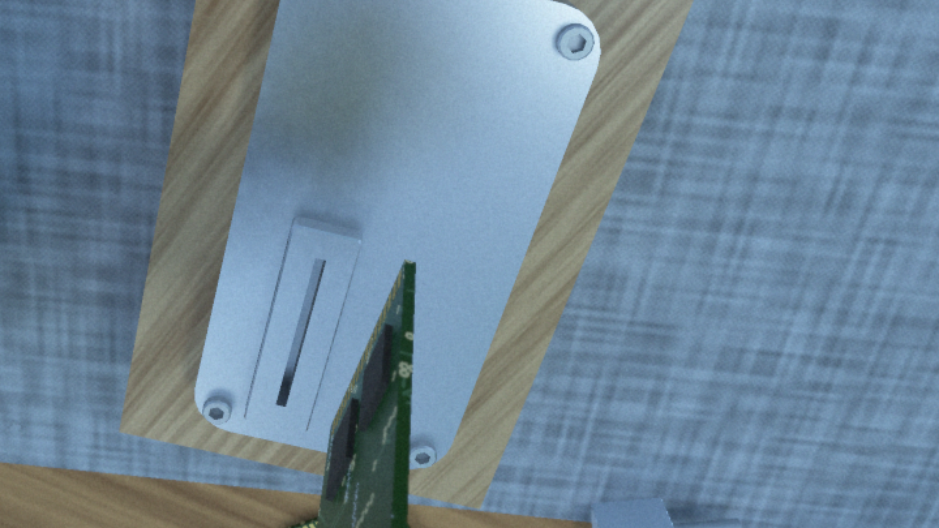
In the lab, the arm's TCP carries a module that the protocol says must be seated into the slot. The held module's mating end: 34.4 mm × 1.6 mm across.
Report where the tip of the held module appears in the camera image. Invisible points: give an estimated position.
(370, 349)
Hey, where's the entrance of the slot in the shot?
(299, 335)
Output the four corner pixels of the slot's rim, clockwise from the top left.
(315, 258), (326, 260), (285, 407), (275, 404)
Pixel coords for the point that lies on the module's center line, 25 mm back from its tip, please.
(356, 490)
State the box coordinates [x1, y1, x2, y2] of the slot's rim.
[275, 258, 326, 407]
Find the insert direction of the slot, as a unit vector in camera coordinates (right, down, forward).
[0.03, -0.40, 0.92]
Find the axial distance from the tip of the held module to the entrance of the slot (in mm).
34 mm
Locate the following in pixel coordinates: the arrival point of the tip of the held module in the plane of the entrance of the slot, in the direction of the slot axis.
(369, 240)
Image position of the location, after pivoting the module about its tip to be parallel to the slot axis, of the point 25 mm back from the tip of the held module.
(371, 472)
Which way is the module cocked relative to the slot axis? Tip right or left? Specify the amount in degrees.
Right, 4°
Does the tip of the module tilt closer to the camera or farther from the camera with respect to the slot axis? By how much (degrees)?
Closer, 7°
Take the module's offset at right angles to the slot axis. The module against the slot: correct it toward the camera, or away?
away
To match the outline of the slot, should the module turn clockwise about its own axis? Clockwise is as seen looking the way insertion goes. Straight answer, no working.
No
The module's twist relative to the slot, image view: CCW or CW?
CW
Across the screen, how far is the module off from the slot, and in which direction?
12 mm to the right
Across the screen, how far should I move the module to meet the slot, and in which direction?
12 mm to the left
